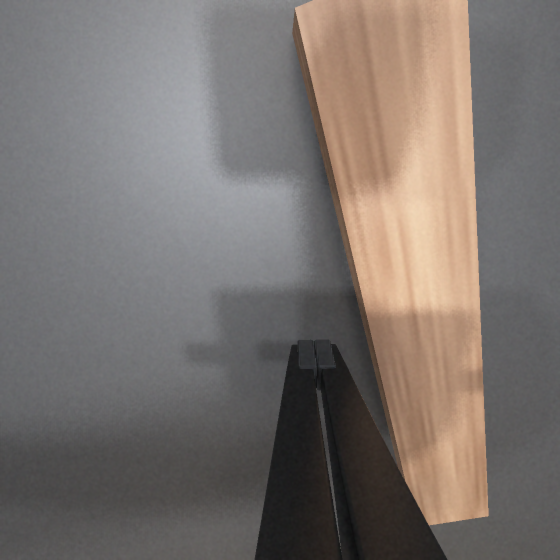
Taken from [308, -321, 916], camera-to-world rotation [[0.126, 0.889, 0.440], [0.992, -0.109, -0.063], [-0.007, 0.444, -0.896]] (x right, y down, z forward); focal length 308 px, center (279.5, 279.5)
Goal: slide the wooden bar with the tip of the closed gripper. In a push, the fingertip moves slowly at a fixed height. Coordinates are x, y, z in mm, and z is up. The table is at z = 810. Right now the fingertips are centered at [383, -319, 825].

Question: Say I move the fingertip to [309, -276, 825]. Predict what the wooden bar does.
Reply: It slides, and turns clockwise by about 20° (seen from above).

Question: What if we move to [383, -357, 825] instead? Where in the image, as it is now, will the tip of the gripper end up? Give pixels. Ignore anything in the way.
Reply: [211, 360]

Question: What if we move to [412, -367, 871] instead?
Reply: [169, 545]
